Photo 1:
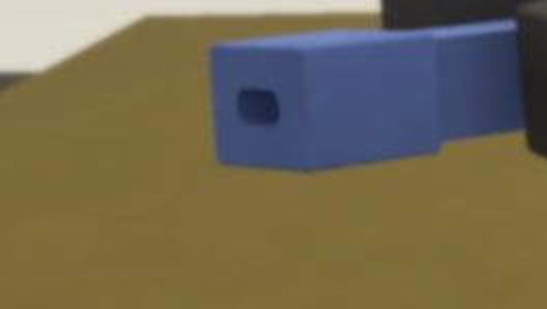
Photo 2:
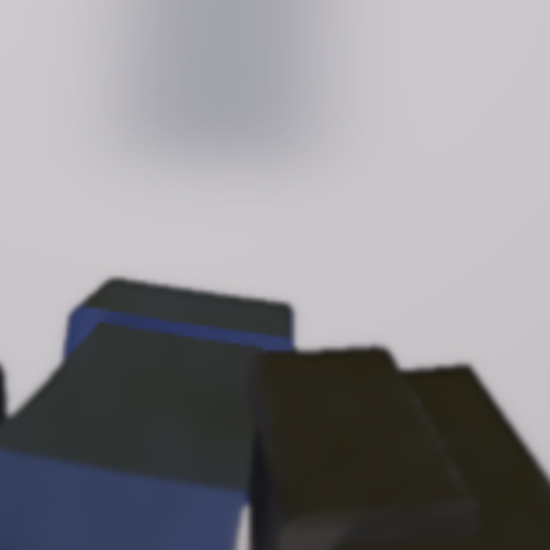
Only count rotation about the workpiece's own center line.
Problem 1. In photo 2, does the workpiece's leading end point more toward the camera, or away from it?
away
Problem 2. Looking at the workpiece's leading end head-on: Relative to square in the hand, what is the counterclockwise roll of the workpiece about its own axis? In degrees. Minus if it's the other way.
10
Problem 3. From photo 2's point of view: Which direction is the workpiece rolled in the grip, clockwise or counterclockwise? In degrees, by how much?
10° clockwise
